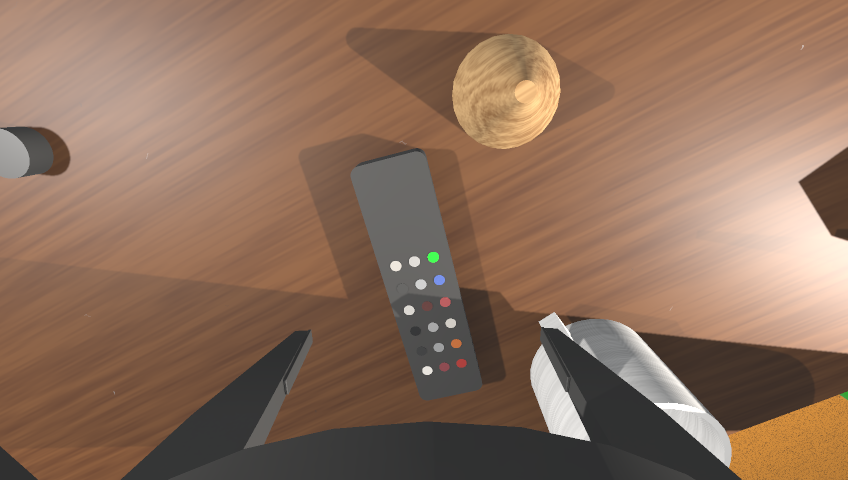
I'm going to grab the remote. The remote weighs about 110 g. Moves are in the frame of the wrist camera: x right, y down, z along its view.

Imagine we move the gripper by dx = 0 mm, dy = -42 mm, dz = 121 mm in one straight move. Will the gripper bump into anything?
No

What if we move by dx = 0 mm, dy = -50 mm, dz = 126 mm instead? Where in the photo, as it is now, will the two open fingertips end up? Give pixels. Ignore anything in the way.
(372, 198) and (477, 197)
